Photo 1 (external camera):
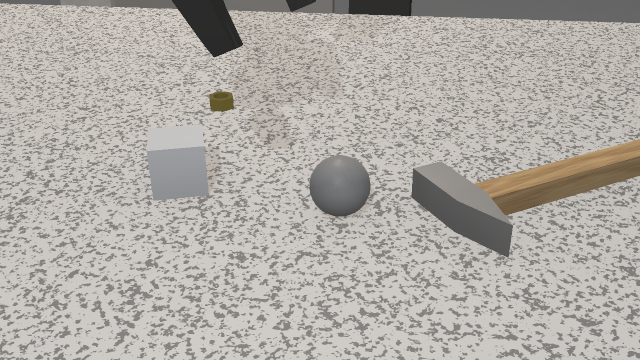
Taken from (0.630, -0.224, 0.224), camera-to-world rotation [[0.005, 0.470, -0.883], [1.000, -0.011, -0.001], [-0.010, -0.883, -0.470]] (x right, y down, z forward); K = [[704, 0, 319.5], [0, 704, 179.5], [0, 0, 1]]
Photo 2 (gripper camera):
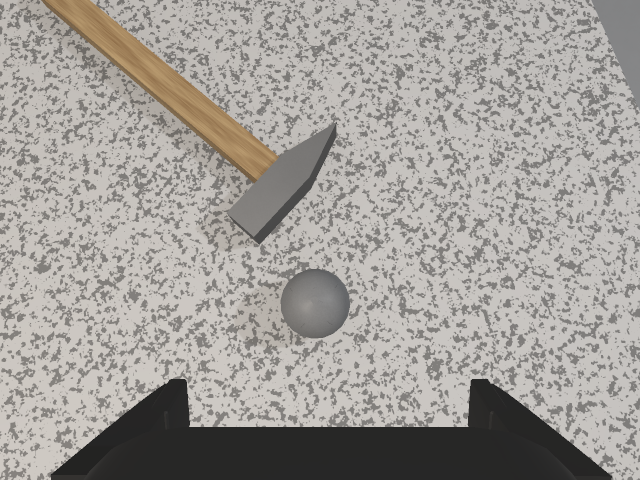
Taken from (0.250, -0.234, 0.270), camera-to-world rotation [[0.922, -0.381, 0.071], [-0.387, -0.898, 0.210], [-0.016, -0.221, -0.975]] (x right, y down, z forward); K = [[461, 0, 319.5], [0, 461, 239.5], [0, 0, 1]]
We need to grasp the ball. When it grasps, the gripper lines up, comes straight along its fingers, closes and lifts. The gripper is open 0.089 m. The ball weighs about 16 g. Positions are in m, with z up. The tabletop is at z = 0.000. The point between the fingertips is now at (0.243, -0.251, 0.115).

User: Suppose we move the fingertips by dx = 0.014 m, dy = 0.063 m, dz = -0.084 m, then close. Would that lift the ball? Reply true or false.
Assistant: false

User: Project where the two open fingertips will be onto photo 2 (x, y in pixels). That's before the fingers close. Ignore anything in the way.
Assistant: (221, 256) and (390, 255)
